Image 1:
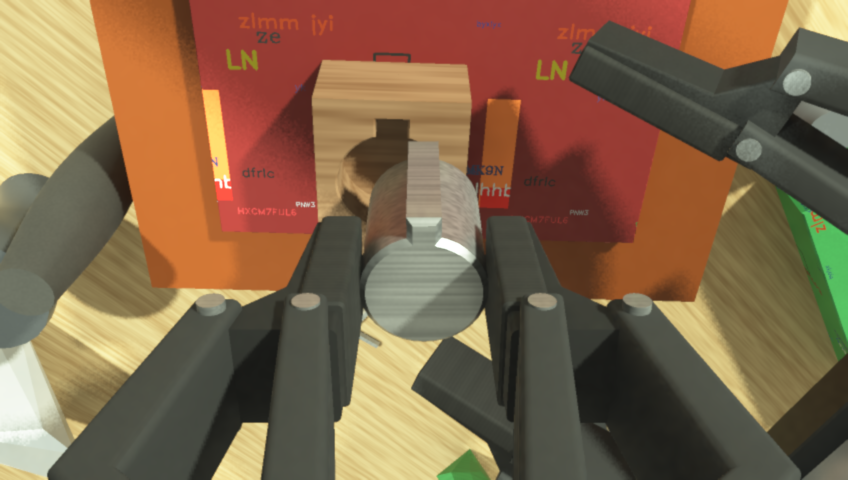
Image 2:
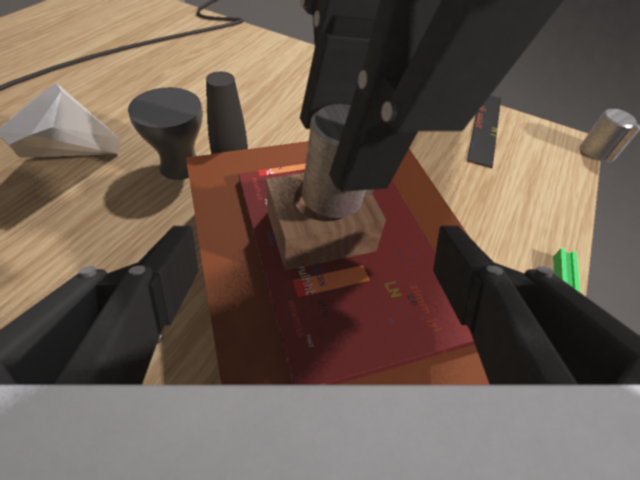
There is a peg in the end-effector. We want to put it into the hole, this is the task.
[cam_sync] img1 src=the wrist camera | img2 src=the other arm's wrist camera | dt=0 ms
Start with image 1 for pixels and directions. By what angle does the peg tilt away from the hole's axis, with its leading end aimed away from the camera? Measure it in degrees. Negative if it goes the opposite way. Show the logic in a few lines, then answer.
If it were straight, the peg would be seen about 32° from end-on
It's seen about 29° from end-on
Its back end leans 32 - 29 = 3° towards the camera, so its leading end points away from the camera
So: 3

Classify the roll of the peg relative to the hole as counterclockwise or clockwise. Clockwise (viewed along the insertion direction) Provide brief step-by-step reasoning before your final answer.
Across its leading end, its midline runs from (375, 204) to (471, 204)
Matched to the hole, that would run from (375, 203) to (471, 206)
So it's rolled about 2° counterclockwise
So: counterclockwise

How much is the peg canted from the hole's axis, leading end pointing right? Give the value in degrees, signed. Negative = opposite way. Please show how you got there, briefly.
Leading end at (423, 204)
30 mm back along its center line: (423, 276)
If it were straight, that would be at (423, 283)
The difference has a component of 0.1 px left
At about 4.9 px/mm, that's 0.1 / 4.9 = 0.0 mm
Its back end leans asin(0.0 / 30) = 0° that way
So: 0

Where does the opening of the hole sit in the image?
(390, 184)

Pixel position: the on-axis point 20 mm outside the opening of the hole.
(387, 230)

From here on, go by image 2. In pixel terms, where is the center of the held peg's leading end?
(331, 197)

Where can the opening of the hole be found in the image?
(324, 198)

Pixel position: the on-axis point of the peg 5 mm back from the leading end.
(333, 188)

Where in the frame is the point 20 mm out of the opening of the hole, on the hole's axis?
(328, 164)

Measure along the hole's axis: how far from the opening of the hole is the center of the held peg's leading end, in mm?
8.8 mm

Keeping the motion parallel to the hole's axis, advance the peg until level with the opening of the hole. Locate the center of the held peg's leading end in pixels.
(329, 211)

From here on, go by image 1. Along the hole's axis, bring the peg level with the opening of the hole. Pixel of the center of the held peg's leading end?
(423, 185)

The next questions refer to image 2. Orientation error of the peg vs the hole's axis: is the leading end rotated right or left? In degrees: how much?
left, 3°

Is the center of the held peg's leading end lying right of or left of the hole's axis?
right
